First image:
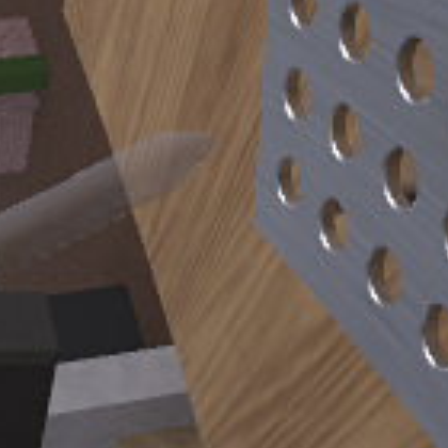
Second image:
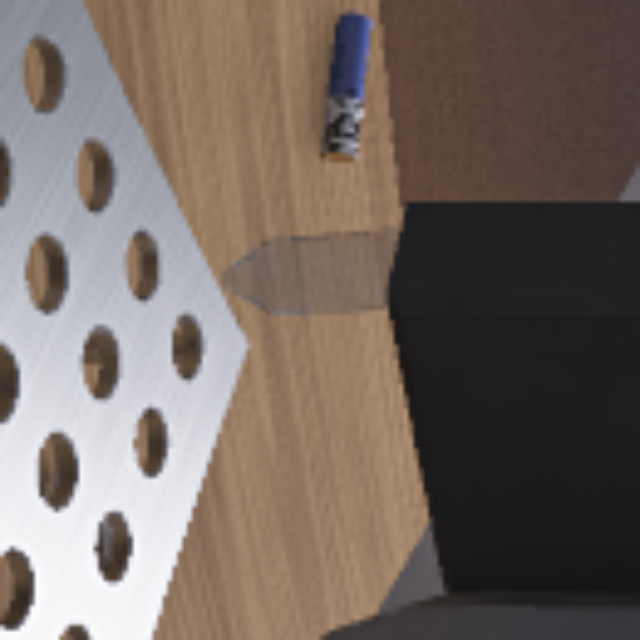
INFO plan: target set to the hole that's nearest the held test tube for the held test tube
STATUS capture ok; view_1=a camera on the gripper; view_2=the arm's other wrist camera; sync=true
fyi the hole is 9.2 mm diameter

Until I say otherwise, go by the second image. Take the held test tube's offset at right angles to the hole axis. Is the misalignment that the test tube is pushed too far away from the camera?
Yes
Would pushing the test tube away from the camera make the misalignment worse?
Yes
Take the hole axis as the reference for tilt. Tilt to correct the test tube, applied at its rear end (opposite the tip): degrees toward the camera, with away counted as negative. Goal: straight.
-18°
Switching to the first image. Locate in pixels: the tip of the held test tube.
[210, 138]
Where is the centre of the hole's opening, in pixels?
[344, 132]
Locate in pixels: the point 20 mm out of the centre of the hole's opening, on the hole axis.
[235, 144]
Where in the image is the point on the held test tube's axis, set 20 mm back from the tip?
[101, 194]
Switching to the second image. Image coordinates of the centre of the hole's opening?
[47, 273]
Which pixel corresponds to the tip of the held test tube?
[228, 279]
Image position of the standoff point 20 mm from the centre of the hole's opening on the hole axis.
[190, 271]
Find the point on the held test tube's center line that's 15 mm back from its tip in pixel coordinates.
[324, 274]
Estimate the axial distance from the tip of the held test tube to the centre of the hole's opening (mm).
24.4
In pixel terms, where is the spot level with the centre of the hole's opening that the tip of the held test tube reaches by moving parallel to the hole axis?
[52, 281]
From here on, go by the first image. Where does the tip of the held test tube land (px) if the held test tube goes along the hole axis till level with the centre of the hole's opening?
[344, 124]
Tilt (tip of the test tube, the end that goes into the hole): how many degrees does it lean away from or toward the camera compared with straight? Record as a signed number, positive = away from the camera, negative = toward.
3°
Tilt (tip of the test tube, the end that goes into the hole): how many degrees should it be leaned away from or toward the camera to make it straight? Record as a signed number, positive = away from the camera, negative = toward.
-3°
